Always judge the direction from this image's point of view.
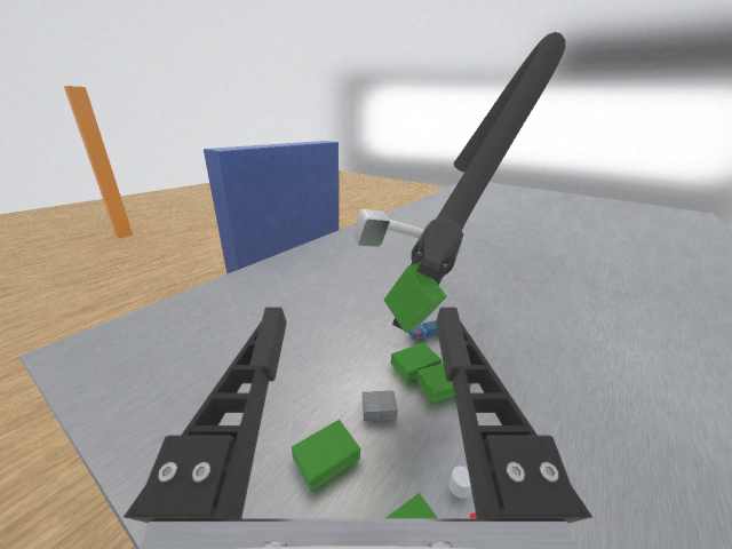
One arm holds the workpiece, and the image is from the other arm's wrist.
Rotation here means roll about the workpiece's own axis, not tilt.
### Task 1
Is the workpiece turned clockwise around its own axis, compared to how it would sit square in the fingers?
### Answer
yes
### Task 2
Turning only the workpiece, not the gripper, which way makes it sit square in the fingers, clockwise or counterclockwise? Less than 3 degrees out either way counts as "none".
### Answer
counterclockwise
